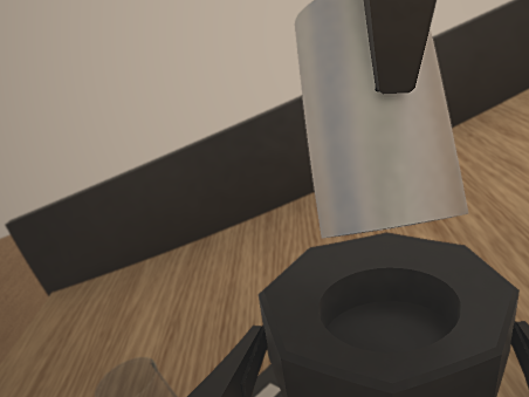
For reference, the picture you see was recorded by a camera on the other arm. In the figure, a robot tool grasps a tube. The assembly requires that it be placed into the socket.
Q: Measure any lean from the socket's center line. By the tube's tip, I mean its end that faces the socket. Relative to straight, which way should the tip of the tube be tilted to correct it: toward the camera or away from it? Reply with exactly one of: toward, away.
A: away
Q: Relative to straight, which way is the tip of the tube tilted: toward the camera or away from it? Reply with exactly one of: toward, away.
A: toward
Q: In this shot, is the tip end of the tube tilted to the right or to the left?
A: It's tilted to the right.
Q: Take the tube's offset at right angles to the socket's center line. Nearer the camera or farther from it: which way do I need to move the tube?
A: Farther from it.
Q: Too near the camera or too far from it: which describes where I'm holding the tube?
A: Too near the camera.
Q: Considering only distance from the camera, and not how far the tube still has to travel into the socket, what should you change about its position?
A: Move it farther from the camera
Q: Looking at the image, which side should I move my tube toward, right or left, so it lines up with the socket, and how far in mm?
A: Left, 1.5 mm
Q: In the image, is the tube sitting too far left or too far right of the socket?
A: Right
